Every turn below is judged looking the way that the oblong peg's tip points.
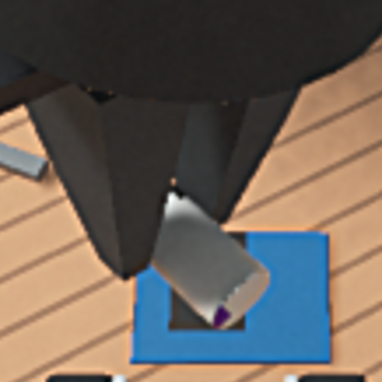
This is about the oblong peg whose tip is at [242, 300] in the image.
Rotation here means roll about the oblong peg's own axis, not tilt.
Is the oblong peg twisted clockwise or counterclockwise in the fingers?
clockwise
